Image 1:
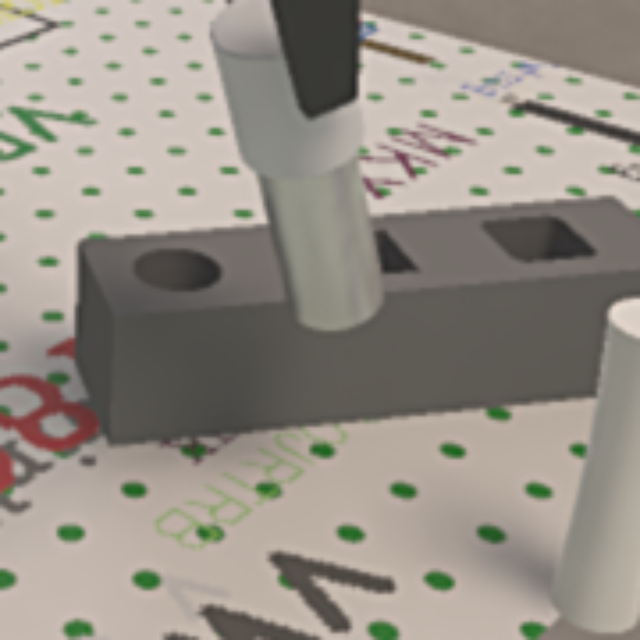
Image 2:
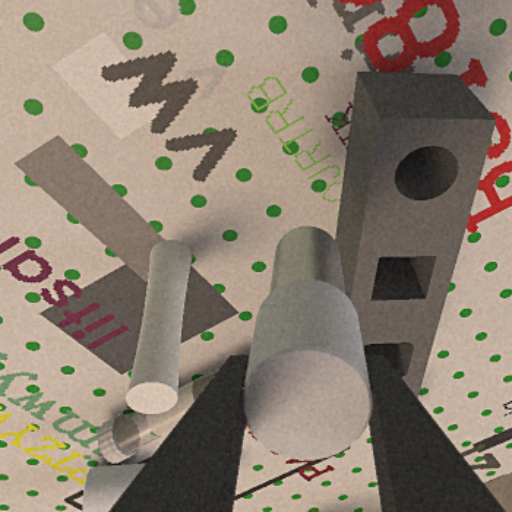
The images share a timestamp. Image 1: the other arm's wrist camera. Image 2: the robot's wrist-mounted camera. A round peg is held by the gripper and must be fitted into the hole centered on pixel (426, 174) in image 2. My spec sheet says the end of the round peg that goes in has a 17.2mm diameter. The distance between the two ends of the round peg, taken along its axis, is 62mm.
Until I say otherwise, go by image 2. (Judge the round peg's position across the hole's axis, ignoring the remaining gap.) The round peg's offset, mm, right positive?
-37 mm
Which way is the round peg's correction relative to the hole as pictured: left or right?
Right
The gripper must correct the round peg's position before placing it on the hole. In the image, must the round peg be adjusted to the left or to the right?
To the right
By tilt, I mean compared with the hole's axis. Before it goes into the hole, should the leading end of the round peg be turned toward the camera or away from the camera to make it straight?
toward
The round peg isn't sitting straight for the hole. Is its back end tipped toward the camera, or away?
Toward
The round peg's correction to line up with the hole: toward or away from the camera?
Toward
